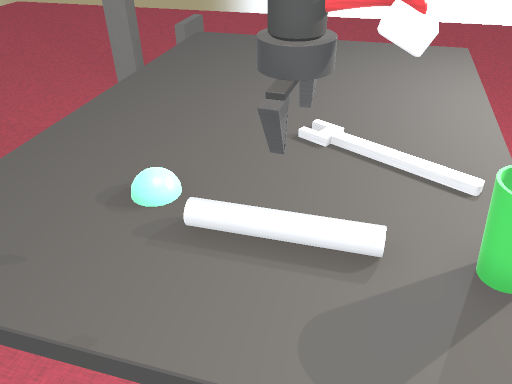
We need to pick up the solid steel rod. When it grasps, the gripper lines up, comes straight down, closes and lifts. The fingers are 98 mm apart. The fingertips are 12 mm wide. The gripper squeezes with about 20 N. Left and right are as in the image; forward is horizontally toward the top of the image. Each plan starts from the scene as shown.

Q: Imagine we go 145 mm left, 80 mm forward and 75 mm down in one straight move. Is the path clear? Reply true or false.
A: true

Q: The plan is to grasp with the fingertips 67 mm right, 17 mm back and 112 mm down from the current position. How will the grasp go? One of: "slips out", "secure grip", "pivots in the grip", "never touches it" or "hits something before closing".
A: slips out
